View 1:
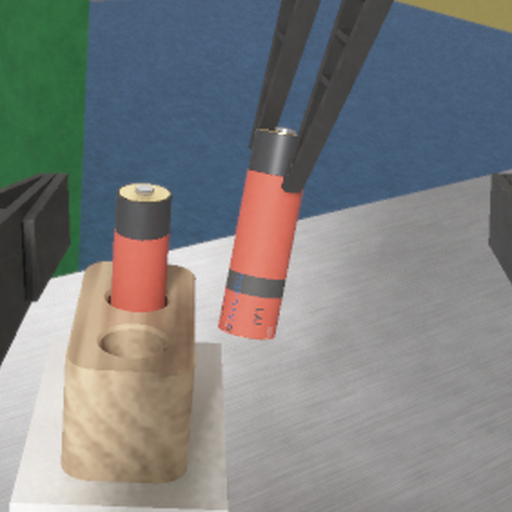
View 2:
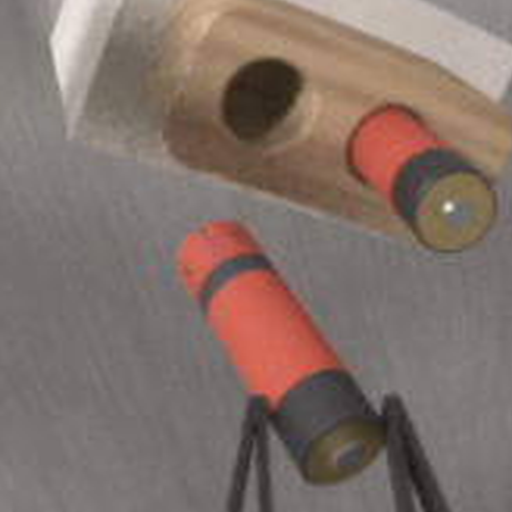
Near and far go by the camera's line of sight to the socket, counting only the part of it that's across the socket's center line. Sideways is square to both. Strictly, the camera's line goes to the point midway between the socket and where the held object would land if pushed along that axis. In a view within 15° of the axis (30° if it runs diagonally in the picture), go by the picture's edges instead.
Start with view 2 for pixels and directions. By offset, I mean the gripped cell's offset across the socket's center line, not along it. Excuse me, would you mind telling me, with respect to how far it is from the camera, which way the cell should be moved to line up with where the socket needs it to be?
Nearer the camera
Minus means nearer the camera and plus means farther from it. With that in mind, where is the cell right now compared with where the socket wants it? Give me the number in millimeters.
+16.9 mm
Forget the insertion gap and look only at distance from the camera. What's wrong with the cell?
Too far from the camera.
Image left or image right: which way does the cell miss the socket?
Image left
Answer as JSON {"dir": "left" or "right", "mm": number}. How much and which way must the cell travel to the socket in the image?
{"dir": "right", "mm": 21.6}
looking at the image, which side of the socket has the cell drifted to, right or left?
left
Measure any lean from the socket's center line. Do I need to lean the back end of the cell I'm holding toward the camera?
Yes.
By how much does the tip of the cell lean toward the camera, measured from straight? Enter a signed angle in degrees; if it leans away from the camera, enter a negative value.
17°
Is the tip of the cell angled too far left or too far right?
Too far left
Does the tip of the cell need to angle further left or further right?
Further right
